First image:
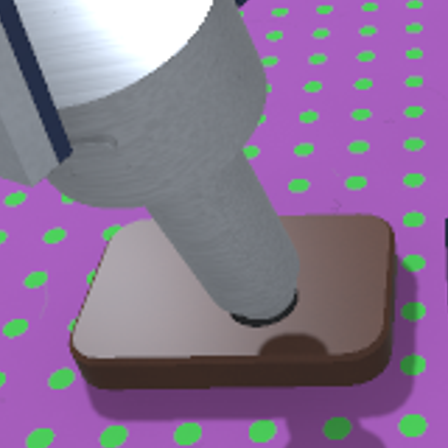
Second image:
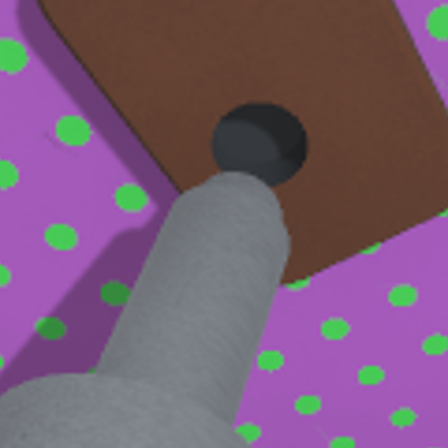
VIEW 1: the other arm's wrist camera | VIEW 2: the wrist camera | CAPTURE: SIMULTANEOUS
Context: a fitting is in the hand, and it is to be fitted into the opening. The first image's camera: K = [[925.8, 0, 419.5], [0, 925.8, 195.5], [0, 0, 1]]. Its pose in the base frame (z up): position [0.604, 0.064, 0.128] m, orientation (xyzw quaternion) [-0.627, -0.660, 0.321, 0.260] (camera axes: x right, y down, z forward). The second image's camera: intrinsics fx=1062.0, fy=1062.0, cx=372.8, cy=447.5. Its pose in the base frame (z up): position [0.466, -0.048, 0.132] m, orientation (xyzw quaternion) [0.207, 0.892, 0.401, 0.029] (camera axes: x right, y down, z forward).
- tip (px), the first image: (265, 291)
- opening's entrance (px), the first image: (262, 299)
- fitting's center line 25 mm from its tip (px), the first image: (213, 208)
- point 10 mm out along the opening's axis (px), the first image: (252, 260)
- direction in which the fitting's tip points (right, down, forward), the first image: [0.17, 0.57, 0.81]
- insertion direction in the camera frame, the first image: [0.06, 0.75, 0.66]
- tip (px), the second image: (240, 207)
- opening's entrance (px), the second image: (260, 146)
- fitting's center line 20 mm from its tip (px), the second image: (200, 307)
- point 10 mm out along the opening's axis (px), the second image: (263, 189)
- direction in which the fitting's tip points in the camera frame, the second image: [0.14, -0.73, 0.67]
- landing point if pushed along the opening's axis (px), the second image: (238, 176)
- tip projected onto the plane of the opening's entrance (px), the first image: (272, 320)

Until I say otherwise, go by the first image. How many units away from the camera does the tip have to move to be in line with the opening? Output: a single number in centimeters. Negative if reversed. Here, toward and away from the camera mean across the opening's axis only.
0.53

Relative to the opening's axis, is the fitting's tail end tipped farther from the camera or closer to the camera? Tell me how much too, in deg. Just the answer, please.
11° closer

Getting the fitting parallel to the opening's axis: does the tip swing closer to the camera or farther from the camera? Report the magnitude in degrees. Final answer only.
11° closer

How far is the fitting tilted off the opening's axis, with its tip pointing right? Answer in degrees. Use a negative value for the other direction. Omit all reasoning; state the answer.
10

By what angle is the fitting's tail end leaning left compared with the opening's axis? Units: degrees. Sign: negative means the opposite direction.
10

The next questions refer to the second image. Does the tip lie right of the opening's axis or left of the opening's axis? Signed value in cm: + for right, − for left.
-0.31
